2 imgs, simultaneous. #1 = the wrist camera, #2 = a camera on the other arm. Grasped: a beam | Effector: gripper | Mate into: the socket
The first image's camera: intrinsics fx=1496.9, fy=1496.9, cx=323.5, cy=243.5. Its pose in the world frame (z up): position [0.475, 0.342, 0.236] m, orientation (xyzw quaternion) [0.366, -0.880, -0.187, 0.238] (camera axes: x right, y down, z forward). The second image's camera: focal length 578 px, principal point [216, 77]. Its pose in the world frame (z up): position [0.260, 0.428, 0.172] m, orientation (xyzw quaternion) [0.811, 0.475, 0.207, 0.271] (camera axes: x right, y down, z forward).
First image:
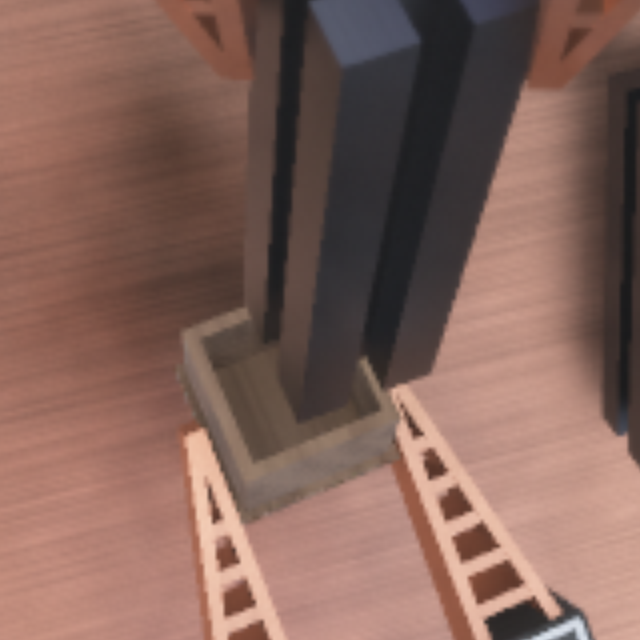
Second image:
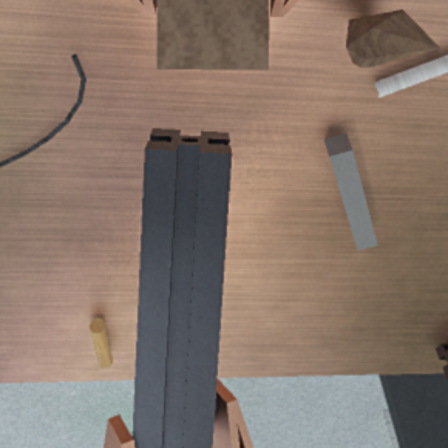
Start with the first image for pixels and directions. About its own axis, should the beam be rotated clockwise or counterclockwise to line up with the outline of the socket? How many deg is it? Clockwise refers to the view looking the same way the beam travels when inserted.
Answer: 1° counterclockwise

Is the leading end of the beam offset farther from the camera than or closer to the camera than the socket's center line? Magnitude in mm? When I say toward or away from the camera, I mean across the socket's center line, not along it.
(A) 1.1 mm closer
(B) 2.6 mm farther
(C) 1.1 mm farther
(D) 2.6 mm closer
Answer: C

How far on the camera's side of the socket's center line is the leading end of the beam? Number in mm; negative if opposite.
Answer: -1.1

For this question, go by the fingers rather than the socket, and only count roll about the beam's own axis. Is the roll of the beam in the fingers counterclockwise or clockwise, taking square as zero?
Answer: counterclockwise

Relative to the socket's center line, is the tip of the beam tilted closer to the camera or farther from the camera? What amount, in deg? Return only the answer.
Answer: 6° closer

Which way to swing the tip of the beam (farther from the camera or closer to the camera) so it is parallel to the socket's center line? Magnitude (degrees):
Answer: 6° farther

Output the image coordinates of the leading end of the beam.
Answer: [336, 336]

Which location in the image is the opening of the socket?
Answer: [290, 374]

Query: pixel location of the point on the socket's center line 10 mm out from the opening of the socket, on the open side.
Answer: [292, 354]

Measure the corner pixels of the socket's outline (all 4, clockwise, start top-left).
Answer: [199, 338], [326, 288], [382, 410], [253, 464]

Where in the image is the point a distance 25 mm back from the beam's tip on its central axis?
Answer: [349, 255]

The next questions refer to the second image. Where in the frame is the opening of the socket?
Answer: [212, 67]

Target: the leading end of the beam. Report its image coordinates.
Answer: [189, 140]

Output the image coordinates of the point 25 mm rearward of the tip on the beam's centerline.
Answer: [184, 236]

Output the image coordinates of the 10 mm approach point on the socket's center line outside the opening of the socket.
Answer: [212, 108]

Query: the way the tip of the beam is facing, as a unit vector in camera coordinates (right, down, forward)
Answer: [0.06, -0.99, -0.15]

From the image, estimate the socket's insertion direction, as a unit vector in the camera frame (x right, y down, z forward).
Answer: [0.01, -1.00, -0.06]

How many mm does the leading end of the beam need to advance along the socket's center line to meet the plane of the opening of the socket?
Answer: 17.7 mm

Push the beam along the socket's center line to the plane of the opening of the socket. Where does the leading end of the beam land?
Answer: [190, 67]

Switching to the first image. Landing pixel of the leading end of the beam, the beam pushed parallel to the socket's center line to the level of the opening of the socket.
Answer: [329, 373]
